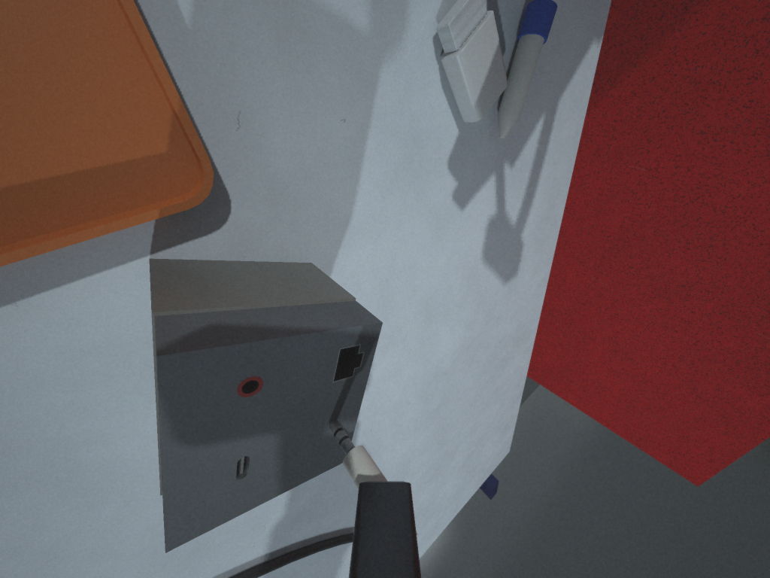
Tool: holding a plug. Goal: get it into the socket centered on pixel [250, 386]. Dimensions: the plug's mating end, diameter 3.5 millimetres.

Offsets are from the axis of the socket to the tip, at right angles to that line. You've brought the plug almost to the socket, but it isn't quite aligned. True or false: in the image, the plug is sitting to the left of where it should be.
False

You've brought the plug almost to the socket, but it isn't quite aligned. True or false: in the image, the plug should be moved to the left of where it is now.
True

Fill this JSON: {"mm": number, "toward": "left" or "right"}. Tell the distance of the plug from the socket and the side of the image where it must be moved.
{"mm": 14.4, "toward": "left"}

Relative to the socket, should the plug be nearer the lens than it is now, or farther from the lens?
Nearer

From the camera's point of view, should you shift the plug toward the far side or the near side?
The near side

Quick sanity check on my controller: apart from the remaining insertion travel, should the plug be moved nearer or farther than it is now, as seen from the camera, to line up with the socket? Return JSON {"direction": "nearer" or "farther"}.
{"direction": "nearer"}
